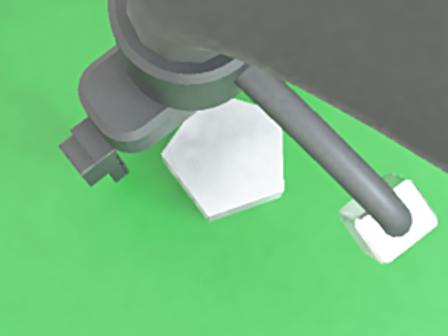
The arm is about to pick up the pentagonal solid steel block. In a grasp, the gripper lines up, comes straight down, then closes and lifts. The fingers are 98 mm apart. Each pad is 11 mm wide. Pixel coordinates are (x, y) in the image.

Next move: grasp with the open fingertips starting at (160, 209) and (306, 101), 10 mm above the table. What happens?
It's held firmly, and lifts cleanly.
